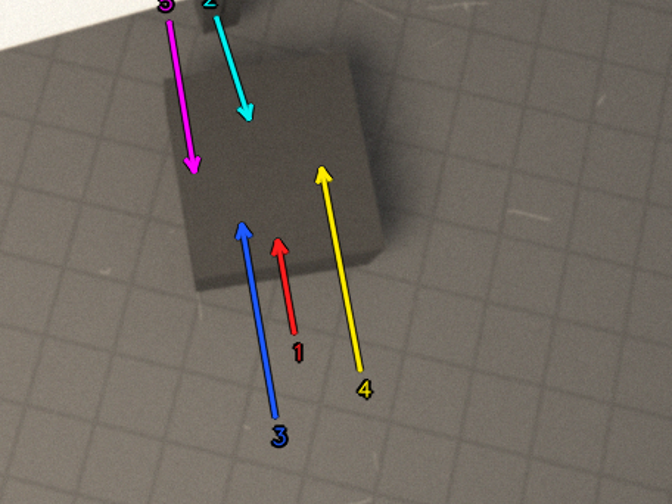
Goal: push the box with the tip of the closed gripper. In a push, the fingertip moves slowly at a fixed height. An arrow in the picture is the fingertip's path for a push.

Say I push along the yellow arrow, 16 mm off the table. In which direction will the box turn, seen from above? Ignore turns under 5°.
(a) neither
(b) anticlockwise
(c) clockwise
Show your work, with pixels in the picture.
The push goes from [360, 370] to [321, 169].
In the picture, it goes mostly up.
The center of mass is at [269, 174].
The push's line passes right of the center of mass.
Pushing up, right of the center of mass, turns it counterclockwise.
Answer: b
